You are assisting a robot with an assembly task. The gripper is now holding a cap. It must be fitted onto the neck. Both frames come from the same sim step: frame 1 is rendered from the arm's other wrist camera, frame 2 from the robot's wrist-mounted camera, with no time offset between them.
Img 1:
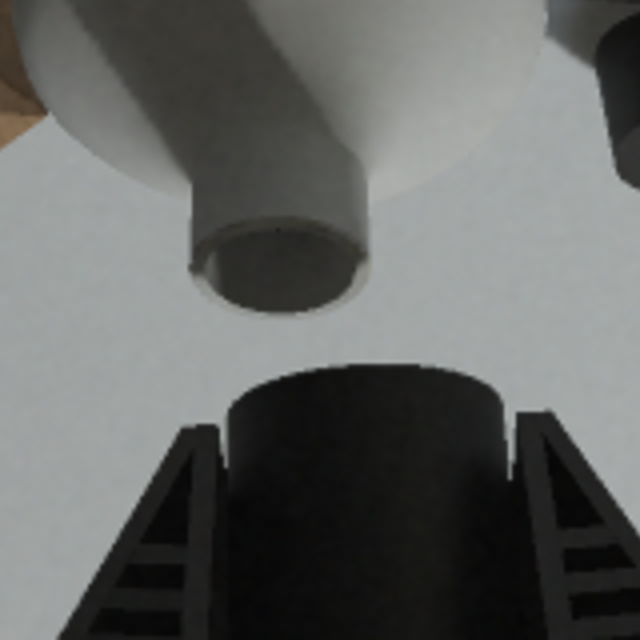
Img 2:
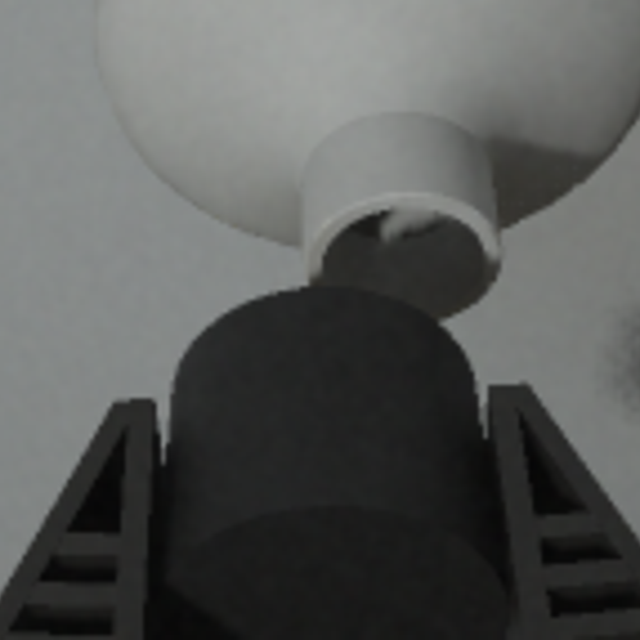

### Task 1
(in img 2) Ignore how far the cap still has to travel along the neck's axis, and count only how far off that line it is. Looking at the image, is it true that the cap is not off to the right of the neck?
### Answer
Yes
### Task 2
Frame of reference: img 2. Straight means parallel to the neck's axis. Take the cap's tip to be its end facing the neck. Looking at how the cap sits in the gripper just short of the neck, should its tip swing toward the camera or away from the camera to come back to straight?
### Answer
Its tip should swing 10° toward the camera.
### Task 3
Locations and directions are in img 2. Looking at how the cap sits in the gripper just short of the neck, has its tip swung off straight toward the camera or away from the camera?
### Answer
Its tip has swung 10° away from the camera.
